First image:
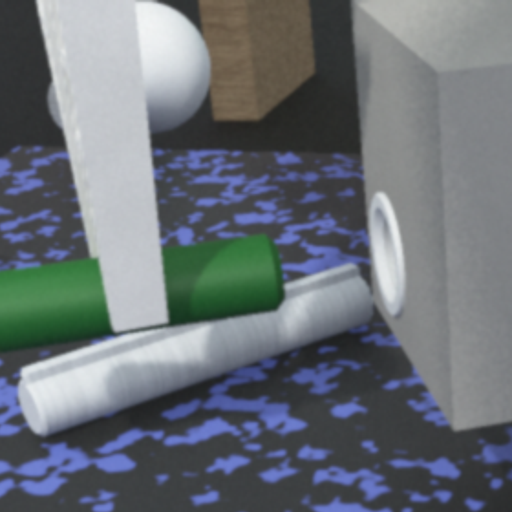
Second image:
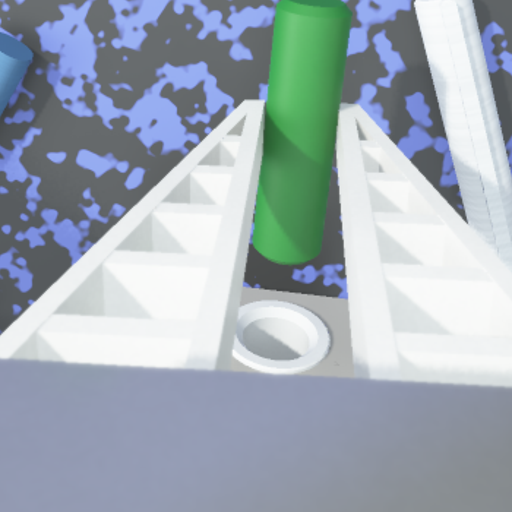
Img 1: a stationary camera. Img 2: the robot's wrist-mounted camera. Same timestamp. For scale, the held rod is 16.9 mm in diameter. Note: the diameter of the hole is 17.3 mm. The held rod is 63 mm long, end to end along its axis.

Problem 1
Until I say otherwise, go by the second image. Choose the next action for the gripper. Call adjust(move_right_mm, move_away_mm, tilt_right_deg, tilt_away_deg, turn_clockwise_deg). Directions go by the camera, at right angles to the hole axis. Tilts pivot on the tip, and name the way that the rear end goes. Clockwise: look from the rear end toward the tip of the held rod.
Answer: adjust(0.1, -0.1, 0, 0, 0)

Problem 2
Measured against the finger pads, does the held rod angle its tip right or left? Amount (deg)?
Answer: 4.4° left
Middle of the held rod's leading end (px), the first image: [278, 271]
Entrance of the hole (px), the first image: [384, 255]
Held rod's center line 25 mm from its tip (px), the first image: [164, 288]
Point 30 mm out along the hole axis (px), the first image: [250, 275]
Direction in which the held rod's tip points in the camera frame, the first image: [0.96, -0.17, 0.20]
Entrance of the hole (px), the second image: [276, 332]
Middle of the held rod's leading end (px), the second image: [286, 250]
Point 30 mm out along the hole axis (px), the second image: [289, 227]
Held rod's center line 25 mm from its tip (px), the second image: [297, 156]
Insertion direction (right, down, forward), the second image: [-0.09, 0.95, 0.29]
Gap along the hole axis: 23.7 mm
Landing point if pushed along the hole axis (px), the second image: [276, 332]
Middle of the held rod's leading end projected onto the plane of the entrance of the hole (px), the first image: [384, 256]
